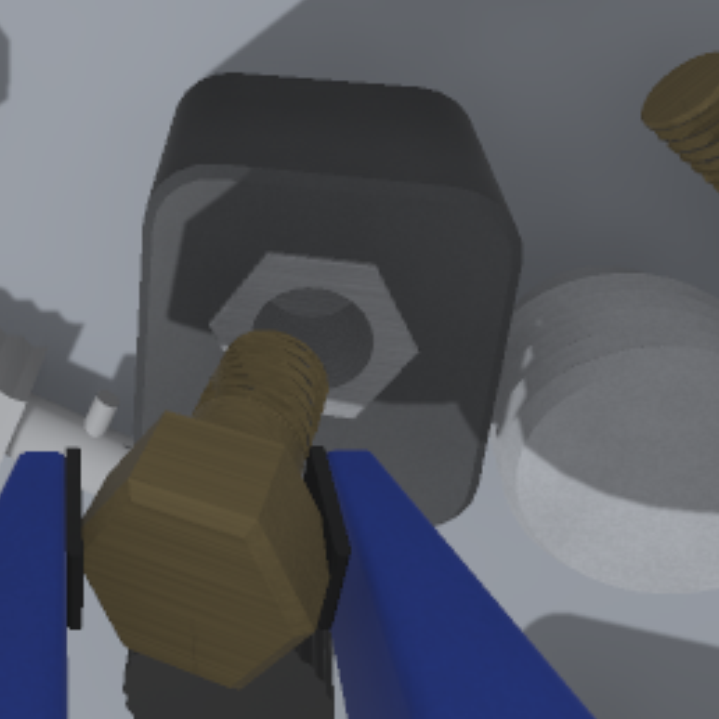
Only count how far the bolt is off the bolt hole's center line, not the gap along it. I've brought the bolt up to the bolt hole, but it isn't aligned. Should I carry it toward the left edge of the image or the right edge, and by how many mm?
The right edge, 5 mm
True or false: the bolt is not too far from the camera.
False
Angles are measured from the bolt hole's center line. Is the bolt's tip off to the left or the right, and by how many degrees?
The right, 12°
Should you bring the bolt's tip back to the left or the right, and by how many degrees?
The left, 12°
